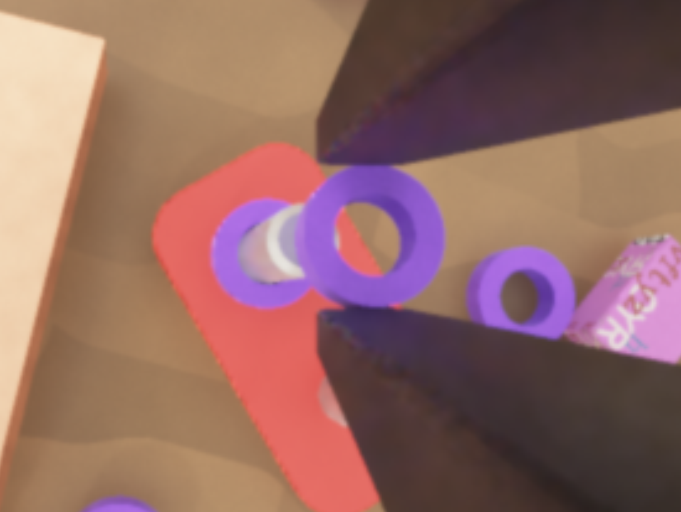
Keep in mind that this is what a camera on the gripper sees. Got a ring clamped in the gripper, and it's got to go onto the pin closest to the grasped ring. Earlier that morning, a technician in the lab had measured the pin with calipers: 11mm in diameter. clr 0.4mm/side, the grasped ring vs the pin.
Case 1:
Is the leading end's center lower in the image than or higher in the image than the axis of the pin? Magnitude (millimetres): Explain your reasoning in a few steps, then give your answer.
Leading end at (361, 241), pin at (305, 239)
Gap along the axis ≈ 1.0 mm
Pushed straight on, it lands at (360, 242)
Its miss has a component of 1.9 px toward the bottom of the picture
Scale that way ≈ 6.7 px/mm
Offset = 1.9 / 6.7 = 0.3 mm
So: Lower, 0.3 mm
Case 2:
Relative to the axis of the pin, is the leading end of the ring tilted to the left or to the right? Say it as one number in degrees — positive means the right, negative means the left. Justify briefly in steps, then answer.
Leading end at (361, 241)
10 mm back along its center line: (381, 230)
If it were straight, that would be at (381, 236)
The difference has a component of 0.5 px to the right
At about 7.09 px/mm, that's 0.5 / 7.09 = 0.1 mm
Its rear end leans asin(0.1 / 10) = 1° that way, so its leading end points to the left
So: -1
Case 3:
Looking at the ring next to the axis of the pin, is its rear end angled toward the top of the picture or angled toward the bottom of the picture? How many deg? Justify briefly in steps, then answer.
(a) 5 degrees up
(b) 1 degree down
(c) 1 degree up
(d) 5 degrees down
Leading end at (361, 241)
10 mm back along its center line: (381, 230)
If it were straight, that would be at (381, 236)
The difference has a component of 6.0 px toward the top of the picture
At about 7.28 px/mm, that's 6.0 / 7.28 = 0.8 mm
Its rear end leans asin(0.8 / 10) = 5° that way, so its leading end points toward the bottom of the picture
So: a
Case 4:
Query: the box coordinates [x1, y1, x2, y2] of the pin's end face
[277, 212, 332, 267]
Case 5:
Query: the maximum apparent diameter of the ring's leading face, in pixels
137 px
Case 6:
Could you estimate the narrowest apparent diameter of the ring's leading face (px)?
130 px
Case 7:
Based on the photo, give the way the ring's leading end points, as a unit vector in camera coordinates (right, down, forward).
[-0.14, 0.16, 0.98]
